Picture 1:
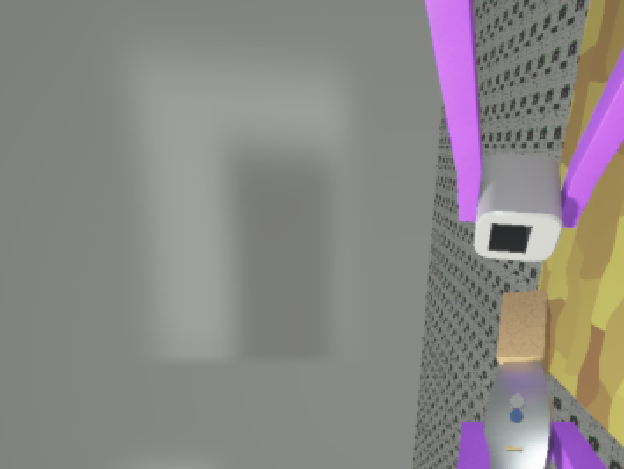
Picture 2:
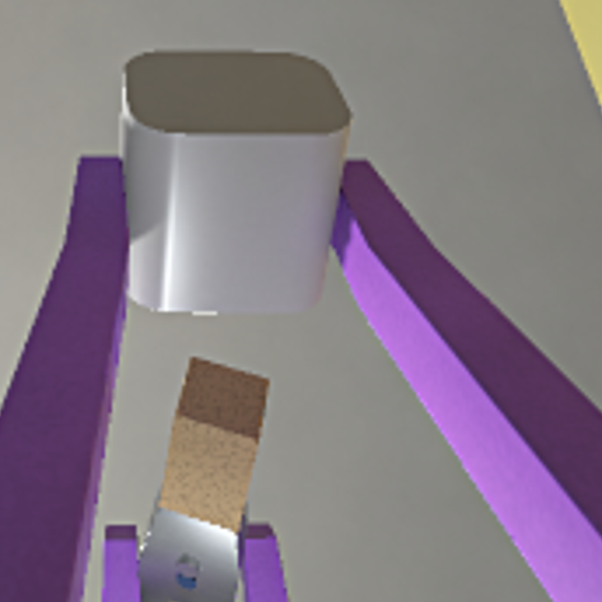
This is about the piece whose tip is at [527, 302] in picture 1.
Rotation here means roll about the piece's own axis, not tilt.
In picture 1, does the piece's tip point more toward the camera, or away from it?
away
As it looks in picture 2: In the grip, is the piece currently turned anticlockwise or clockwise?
clockwise
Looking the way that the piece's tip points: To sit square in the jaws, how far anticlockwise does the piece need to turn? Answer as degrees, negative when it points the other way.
-17
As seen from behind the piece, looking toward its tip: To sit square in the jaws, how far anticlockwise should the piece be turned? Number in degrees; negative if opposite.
-17
